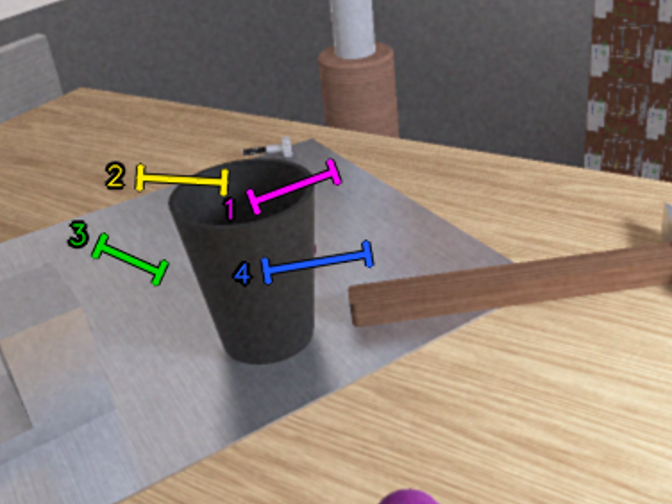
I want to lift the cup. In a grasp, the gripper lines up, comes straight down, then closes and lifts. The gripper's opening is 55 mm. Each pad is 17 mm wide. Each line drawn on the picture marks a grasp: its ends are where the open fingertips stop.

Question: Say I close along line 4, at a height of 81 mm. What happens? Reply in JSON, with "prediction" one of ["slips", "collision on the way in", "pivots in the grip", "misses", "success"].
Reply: {"prediction": "collision on the way in"}
